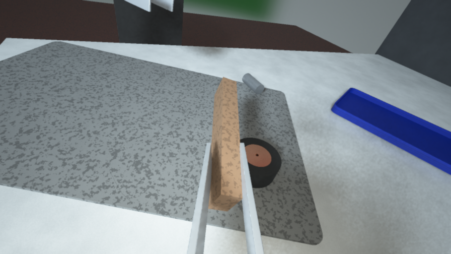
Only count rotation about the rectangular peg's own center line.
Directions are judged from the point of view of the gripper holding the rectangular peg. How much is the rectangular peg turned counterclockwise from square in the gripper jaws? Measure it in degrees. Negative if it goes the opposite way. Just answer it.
-22

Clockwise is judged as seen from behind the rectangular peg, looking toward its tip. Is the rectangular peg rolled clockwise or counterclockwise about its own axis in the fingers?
Clockwise

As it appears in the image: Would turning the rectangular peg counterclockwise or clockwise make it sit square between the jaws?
Counterclockwise

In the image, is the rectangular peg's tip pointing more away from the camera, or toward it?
Away
